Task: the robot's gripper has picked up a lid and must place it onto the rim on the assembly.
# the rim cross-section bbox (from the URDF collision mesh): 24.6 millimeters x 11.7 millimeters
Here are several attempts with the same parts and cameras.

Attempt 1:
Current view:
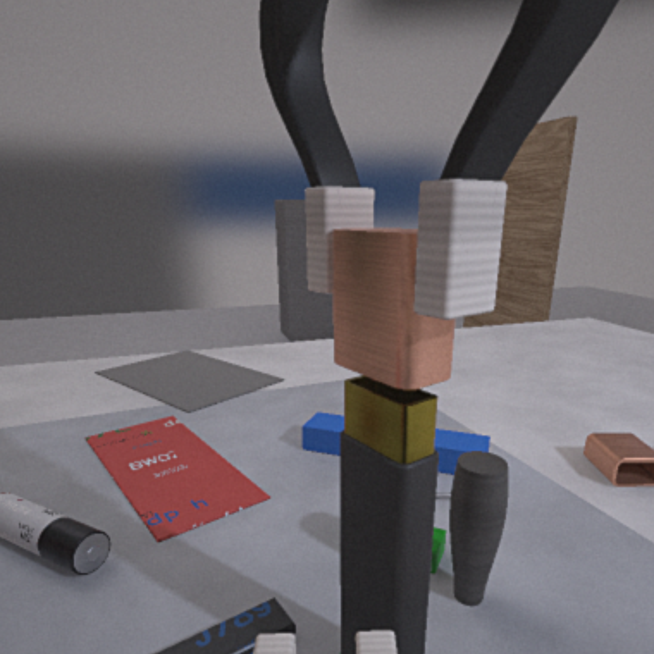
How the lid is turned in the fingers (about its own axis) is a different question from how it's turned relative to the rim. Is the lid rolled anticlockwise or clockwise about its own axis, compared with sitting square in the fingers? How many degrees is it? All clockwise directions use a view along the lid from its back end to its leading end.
0°

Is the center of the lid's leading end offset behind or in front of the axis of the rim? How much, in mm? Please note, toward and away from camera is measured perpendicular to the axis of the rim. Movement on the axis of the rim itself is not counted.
0.0 mm

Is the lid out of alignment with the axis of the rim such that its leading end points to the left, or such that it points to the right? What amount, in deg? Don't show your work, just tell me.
0°

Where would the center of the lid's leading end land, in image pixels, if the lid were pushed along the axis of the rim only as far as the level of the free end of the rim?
(389, 388)

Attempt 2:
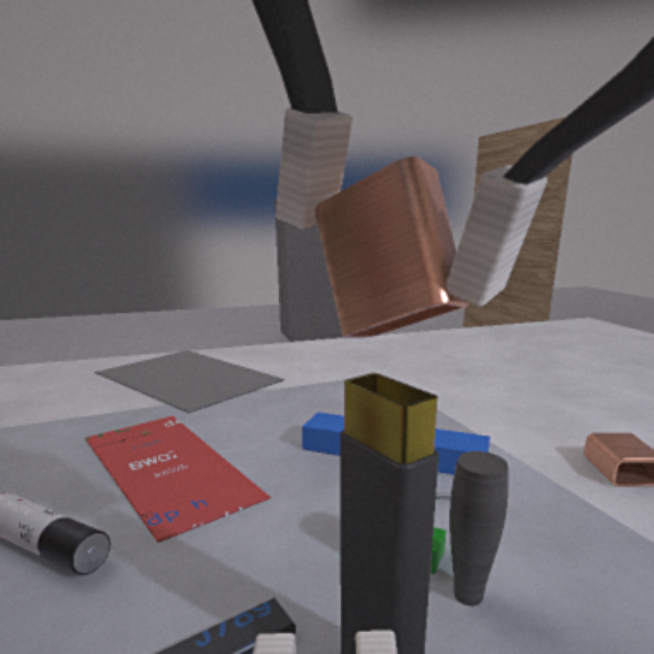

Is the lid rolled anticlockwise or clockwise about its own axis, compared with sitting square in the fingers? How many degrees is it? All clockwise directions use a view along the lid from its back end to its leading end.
9° clockwise

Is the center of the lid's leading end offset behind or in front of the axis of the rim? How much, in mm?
1.5 mm behind

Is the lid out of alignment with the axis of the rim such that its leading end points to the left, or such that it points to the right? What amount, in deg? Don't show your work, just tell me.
15° right

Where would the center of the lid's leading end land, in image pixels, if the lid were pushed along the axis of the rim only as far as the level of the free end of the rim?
(401, 386)
